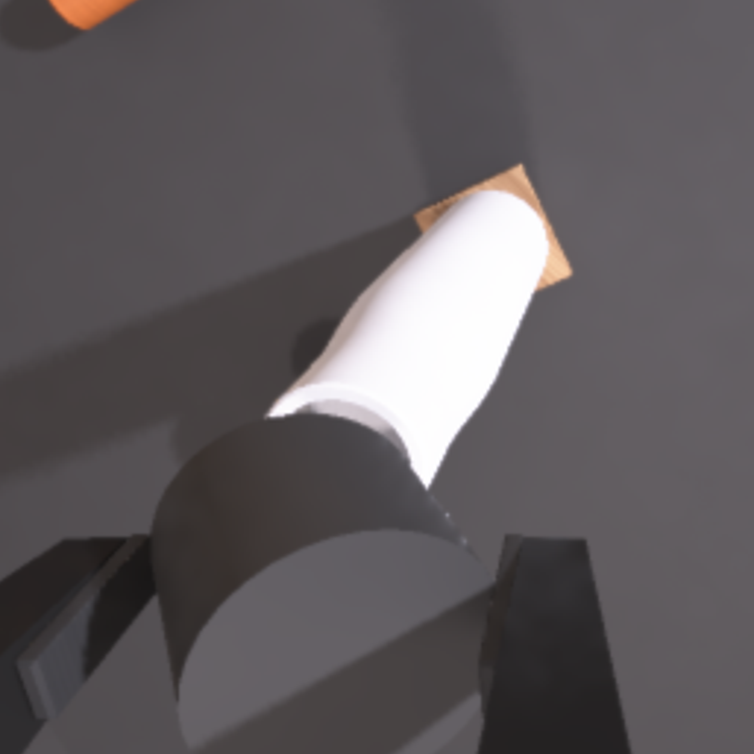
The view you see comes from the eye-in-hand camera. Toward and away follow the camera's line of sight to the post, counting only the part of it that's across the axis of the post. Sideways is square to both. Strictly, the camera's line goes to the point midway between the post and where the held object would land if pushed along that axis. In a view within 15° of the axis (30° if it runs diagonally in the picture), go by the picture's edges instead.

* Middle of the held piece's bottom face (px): [295, 531]
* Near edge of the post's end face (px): [383, 404]
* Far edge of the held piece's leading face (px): [242, 639]
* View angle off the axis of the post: 33 degrees
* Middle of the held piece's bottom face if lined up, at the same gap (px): [263, 577]
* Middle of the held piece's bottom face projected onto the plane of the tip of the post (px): [369, 424]

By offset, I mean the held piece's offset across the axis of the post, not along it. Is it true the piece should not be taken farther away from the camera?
No

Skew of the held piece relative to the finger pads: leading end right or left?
Left
